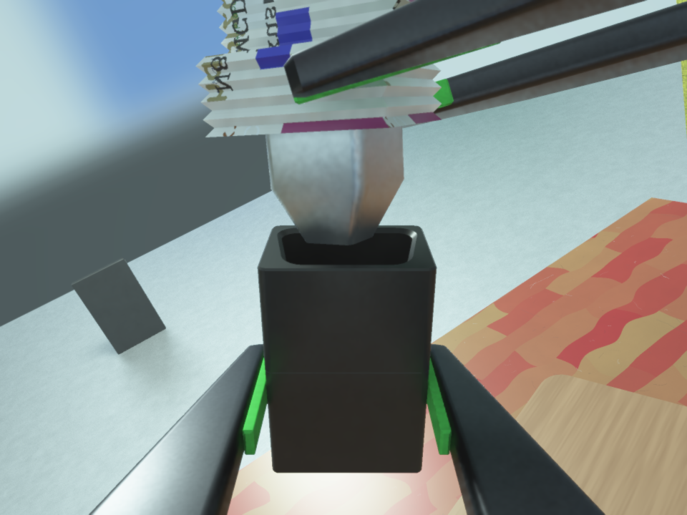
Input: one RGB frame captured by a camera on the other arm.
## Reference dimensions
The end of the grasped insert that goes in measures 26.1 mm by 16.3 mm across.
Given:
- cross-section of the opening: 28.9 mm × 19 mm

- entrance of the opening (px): (347, 244)
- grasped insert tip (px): (336, 239)
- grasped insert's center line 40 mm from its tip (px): (321, 33)
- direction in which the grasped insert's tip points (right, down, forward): [0.07, 0.96, 0.27]
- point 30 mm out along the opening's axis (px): (347, 96)
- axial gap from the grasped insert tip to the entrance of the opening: 1.3 mm
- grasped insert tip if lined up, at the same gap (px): (347, 239)
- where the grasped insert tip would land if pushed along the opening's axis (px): (336, 244)
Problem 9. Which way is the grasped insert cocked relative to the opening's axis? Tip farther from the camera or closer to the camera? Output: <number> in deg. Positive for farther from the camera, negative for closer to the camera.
-8
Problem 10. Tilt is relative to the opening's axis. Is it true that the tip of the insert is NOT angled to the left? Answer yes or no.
yes
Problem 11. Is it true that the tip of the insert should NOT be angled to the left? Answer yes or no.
no
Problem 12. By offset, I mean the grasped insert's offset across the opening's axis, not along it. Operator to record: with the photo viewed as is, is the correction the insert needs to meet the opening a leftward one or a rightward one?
Rightward
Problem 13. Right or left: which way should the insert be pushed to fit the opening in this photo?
It should be pushed to the right.
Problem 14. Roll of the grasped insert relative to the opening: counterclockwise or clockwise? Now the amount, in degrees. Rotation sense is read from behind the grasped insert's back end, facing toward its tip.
clockwise, 26 deg
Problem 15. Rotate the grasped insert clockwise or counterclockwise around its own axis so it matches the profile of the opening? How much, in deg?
counterclockwise, 26 deg
